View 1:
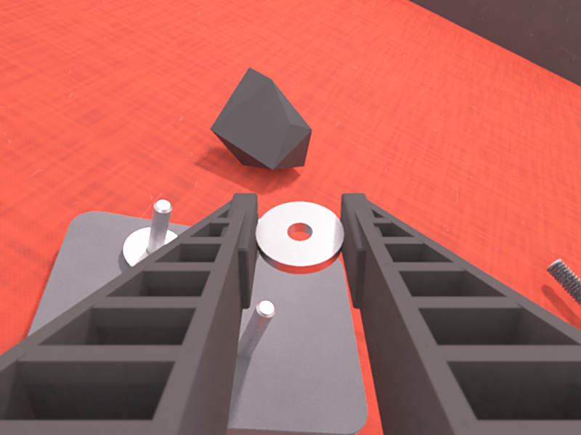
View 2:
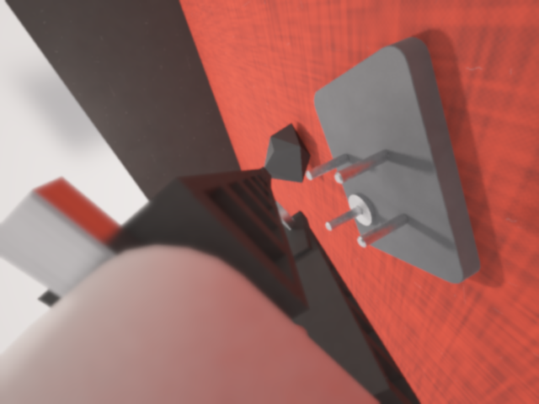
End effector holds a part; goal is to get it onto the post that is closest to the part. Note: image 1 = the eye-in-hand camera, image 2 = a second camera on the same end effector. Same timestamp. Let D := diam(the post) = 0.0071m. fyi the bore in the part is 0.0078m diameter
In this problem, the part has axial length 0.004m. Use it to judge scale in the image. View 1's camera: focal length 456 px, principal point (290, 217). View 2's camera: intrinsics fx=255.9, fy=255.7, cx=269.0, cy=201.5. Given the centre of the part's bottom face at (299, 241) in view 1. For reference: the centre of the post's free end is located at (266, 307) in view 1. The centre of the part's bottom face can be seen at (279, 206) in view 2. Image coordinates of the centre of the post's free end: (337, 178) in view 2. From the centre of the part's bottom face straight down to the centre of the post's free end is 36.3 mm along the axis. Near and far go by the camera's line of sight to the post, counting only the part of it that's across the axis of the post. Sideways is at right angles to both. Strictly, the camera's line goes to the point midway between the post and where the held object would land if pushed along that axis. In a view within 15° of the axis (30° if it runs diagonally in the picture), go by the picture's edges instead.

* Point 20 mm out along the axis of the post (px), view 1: (283, 274)
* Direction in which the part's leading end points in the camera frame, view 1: [0.00, 0.71, 0.70]
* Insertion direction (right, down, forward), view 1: [-0.31, 0.67, 0.68]
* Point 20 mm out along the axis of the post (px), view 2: (306, 193)
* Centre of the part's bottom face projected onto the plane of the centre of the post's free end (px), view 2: (336, 178)
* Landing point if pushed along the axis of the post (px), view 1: (266, 305)

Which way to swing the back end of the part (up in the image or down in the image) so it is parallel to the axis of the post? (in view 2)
Up

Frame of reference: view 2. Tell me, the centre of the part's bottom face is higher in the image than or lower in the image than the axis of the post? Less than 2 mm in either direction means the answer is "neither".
neither

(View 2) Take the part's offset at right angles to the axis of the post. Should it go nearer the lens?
Yes

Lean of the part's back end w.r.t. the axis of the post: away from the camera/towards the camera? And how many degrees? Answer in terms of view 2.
Away, 7 deg

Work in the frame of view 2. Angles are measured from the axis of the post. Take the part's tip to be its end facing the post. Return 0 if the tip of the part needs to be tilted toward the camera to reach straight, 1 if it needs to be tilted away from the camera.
1

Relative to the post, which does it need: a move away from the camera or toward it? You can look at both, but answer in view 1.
toward

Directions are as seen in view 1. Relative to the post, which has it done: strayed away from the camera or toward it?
away
